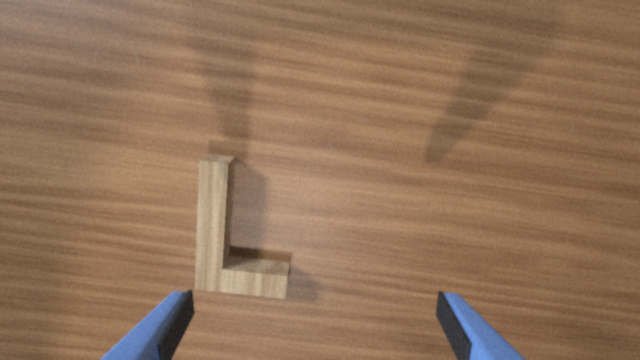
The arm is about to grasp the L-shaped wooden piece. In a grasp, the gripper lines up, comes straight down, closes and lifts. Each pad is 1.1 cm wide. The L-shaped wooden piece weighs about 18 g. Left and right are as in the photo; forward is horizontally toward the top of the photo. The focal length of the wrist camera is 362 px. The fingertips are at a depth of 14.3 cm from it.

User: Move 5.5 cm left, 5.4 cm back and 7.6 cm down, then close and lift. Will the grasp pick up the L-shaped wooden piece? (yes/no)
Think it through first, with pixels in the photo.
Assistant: Open fingertips: (155, 301) and (305, 302)
Their height above the table: 0.7 cm
Way in: clear.
Between the pads: nothing. They close 0.4 cm to the side of it.
Answer: no

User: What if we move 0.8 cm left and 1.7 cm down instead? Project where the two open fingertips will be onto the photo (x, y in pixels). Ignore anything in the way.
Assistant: (188, 277) and (406, 278)

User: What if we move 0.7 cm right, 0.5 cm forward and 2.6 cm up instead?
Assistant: (187, 335) and (484, 336)

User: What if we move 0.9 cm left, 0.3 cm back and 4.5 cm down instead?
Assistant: (205, 253) and (391, 254)

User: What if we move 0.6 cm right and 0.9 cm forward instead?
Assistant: (207, 281) and (454, 282)

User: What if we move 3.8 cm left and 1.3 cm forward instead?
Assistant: (90, 271) and (340, 273)

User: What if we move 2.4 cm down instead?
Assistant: (211, 269) and (420, 270)

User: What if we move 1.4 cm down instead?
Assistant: (204, 281) and (426, 282)
